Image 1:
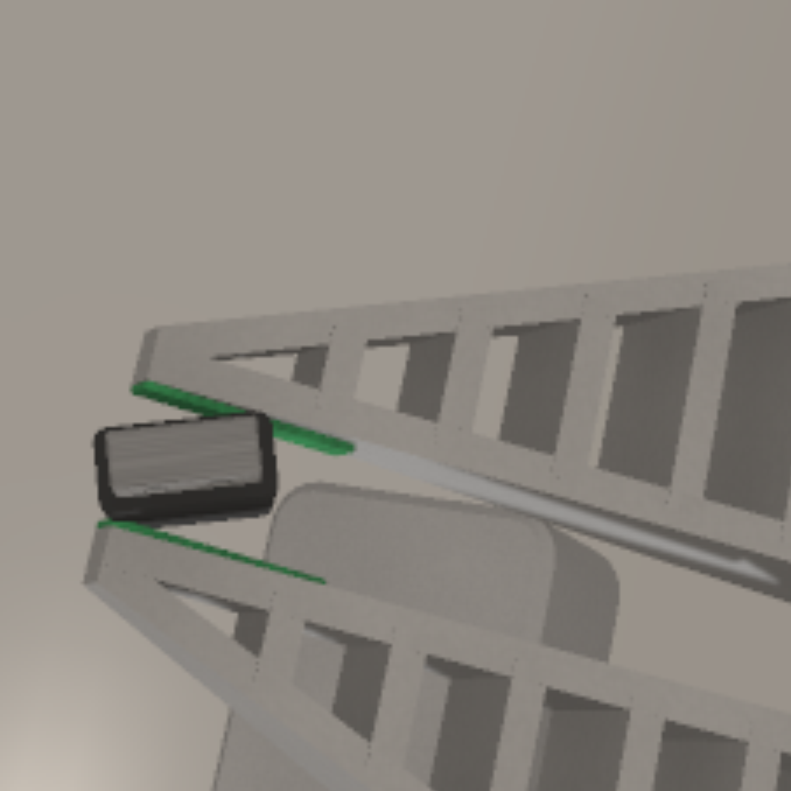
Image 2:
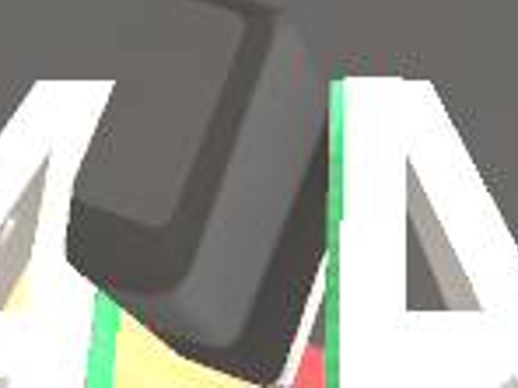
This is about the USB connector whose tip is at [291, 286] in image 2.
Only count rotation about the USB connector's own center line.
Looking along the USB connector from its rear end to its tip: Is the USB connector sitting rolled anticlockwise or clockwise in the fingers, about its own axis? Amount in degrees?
Clockwise, 19.5°
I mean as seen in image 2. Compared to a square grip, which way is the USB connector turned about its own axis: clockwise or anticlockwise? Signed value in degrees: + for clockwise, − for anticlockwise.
+19.5
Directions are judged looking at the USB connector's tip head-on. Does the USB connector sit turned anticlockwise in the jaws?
Yes
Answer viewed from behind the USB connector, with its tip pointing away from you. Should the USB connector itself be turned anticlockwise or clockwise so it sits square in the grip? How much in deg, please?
Anticlockwise, 19.5°
